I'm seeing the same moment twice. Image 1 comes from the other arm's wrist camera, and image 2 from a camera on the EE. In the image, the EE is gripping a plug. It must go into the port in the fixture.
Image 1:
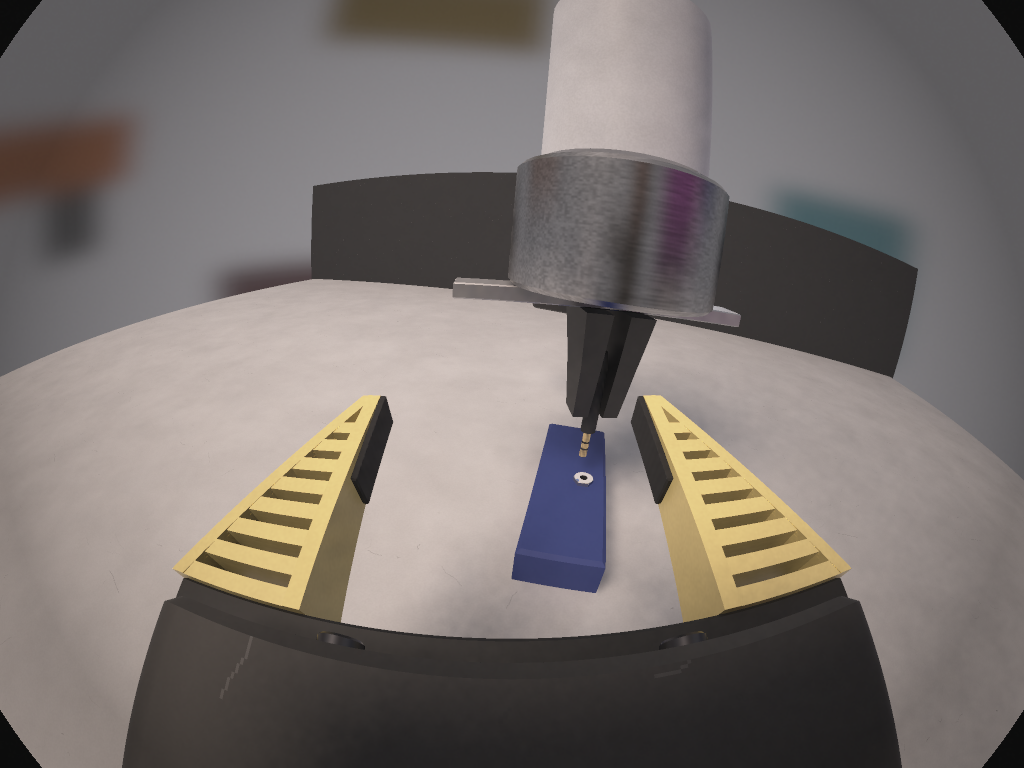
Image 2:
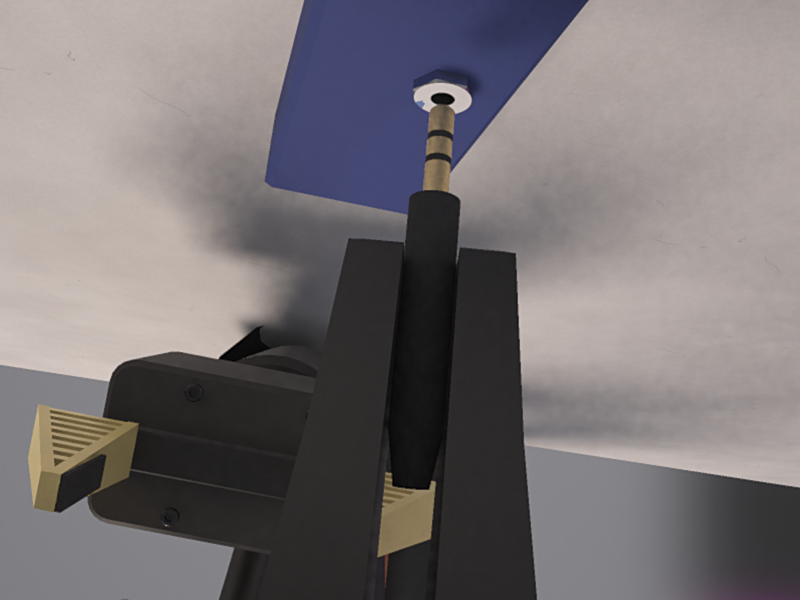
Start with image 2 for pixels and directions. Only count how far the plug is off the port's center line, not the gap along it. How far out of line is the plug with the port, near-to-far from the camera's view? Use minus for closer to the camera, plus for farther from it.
-8 mm
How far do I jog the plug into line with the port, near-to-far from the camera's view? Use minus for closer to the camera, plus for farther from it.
+8 mm
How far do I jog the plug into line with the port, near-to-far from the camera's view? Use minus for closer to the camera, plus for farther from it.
+8 mm
